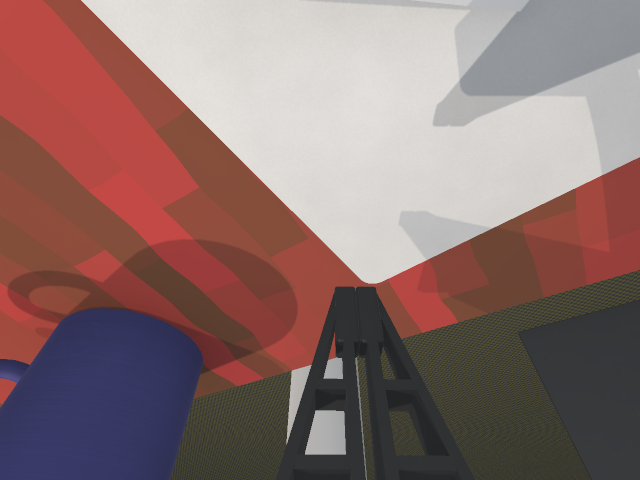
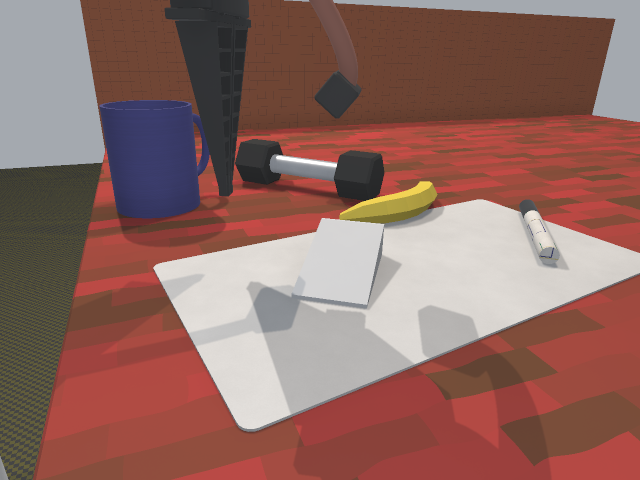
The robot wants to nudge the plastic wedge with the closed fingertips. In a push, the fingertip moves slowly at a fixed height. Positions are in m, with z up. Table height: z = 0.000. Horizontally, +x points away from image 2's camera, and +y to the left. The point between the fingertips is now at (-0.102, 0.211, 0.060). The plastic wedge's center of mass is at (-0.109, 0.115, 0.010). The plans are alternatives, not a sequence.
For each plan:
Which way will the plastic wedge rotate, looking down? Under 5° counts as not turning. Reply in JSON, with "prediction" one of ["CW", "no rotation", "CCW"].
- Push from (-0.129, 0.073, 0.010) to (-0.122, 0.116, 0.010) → {"prediction": "CW"}
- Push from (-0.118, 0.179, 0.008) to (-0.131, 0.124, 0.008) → {"prediction": "CCW"}
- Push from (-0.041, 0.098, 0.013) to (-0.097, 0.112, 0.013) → {"prediction": "no rotation"}
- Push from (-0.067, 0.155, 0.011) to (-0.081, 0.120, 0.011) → {"prediction": "CW"}
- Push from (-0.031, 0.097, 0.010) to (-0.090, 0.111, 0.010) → {"prediction": "no rotation"}
